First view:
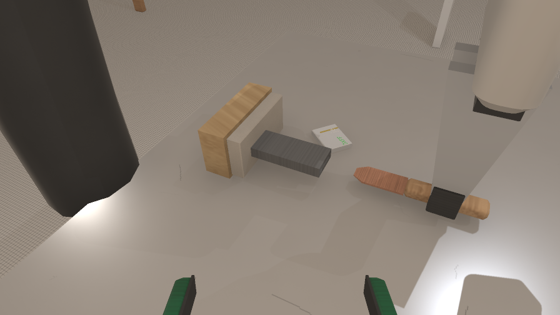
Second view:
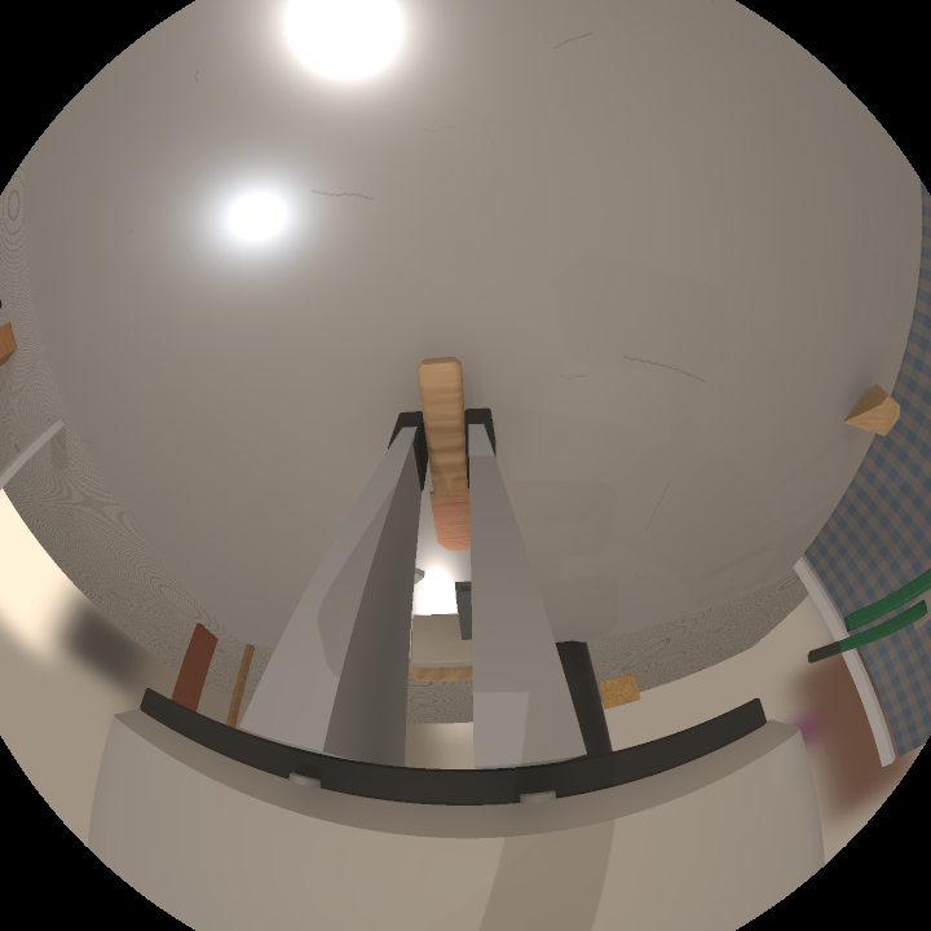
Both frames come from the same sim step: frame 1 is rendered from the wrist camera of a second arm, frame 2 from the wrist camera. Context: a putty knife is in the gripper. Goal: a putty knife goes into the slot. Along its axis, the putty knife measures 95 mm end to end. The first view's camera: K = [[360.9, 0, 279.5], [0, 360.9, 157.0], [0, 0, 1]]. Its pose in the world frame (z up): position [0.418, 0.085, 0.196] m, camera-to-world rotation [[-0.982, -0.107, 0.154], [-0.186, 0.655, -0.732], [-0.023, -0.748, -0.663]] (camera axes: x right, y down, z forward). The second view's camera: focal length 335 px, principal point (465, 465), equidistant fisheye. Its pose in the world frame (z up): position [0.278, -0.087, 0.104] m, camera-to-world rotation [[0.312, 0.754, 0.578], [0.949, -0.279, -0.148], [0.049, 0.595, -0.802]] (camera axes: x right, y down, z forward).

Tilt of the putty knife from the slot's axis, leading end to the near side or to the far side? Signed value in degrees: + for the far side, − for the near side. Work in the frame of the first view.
0
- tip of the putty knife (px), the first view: (355, 171)
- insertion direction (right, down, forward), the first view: [-0.90, -0.28, 0.34]
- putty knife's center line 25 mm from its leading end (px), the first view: (387, 181)
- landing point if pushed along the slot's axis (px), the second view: (460, 574)
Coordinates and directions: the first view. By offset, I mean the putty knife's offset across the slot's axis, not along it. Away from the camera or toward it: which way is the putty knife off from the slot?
away
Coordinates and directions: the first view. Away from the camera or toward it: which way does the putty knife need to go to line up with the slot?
toward
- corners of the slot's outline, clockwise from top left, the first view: (330, 153), (329, 156), (320, 172), (320, 169)
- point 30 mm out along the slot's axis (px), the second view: (478, 552)
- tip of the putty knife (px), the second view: (457, 549)
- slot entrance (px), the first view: (325, 162)
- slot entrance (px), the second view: (479, 587)
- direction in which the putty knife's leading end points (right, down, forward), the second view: [0.05, 0.80, 0.60]
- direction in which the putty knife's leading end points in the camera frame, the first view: [-0.90, -0.27, 0.34]
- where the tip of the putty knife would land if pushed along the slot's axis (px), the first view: (328, 163)
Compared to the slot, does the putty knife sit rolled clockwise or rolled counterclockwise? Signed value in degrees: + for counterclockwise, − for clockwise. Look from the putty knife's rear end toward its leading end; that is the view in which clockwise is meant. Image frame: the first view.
0
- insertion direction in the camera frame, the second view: [0.05, 0.80, 0.60]
